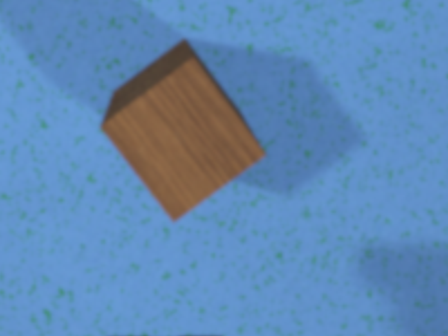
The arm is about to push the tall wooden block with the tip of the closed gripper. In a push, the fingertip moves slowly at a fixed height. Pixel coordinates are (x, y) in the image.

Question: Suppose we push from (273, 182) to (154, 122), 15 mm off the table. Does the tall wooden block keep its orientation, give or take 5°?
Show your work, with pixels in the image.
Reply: In the image, it goes mostly left.
The center of mass is at (179, 118). Projected to the push's height, it's at (178, 108).
The push's line passes below the center of mass.
Pushing left, below the center of mass, turns it clockwise.
Answer: No.
